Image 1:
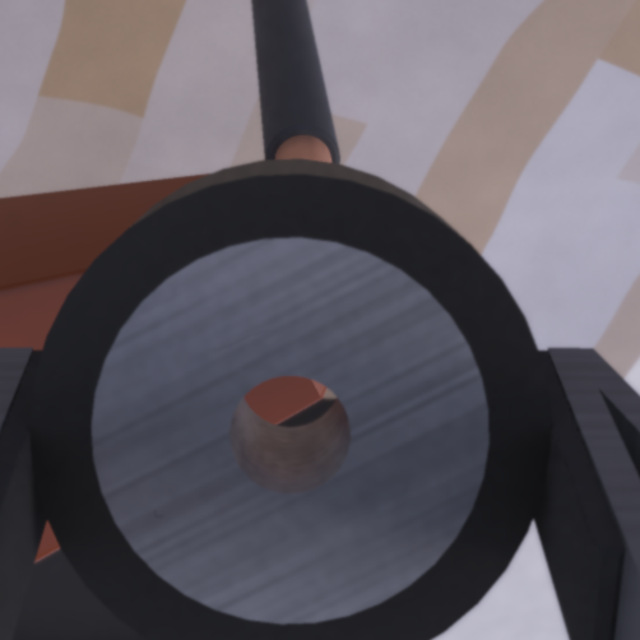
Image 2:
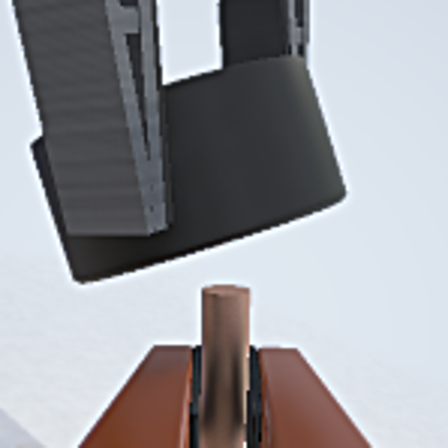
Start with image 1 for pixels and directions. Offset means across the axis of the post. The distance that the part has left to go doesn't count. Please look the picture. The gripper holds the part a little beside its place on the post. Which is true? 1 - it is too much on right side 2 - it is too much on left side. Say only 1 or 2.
2

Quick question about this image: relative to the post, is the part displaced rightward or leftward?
It's displaced leftward.

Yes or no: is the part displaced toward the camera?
Yes

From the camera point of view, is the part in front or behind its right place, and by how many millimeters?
In front, 1.1 mm

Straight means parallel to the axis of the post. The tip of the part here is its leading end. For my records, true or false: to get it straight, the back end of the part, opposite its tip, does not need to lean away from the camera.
False

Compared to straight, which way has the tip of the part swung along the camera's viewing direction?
Away from the camera
